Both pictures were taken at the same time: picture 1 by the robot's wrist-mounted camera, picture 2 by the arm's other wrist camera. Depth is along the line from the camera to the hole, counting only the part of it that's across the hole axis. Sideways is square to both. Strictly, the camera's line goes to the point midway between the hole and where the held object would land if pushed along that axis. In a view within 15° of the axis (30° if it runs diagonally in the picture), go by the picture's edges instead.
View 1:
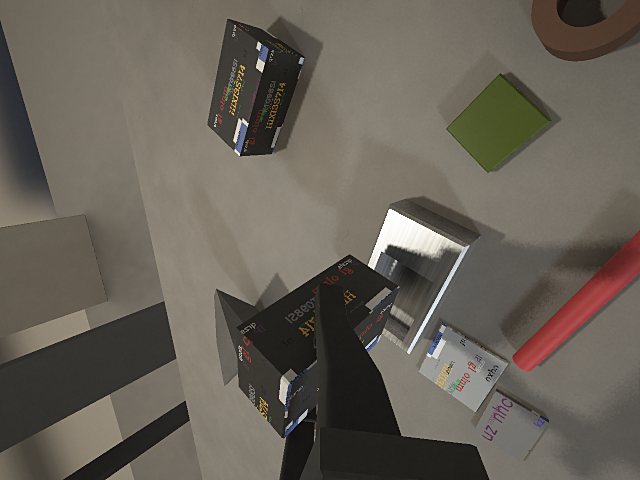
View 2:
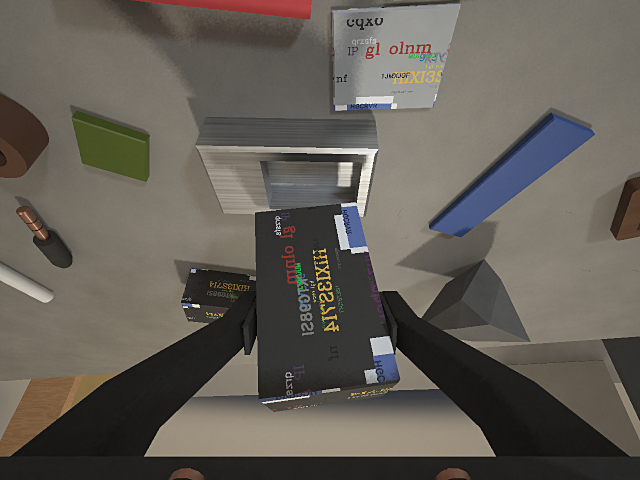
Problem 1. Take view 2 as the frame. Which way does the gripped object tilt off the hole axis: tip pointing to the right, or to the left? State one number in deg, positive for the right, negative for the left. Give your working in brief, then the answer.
Tip at [307, 227]
50 mm back along its center line: [322, 344]
If it were straight, that would be at [299, 345]
The difference has a component of 23.0 px to the right
At about 2.92 px/mm, that's 23.0 / 2.92 = 7.9 mm
Its tail end leans asin(7.9 / 50) = 9° that way, so its tip points to the left
Final answer: -9

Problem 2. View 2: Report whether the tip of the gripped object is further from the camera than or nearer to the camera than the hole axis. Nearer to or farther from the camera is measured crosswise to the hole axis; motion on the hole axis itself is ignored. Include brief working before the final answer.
View 2: tip at [307, 227], hole at [311, 188]
View 1: tip at [365, 298], hole at [392, 297]
Let g be the gap along the axis, d the offset away from view 2's camera, and s the offset to the right in view 2
s ≈ -1.0 mm
In view 2 it looks 16.9 mm out along the axis: 0.73 g + 0.69 d = 16.9
In view 1 it looks -7.8 mm across the axis (down is positive): -0.95 d + 0.3 s = -7.8
Solving: g = 15.7 mm, d = 7.9 mm
Final answer: Further

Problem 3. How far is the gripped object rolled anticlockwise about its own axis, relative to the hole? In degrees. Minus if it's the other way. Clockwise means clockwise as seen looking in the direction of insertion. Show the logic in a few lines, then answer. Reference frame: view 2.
Across its tip, its midline runs from [262, 232] to [350, 223]
Matched to the hole, that would run from [262, 232] to [350, 223]
So it's rolled about 0°
Final answer: 0
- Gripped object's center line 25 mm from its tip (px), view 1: [333, 325]
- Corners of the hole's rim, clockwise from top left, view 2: [259, 160], [362, 162], [355, 211], [269, 209]
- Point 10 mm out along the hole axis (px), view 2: [310, 205]
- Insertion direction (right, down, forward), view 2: [0.03, -0.83, 0.56]
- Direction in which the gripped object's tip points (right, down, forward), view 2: [-0.13, -0.83, 0.55]
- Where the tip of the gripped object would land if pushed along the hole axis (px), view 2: [308, 199]
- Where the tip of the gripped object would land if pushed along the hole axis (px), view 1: [381, 287]
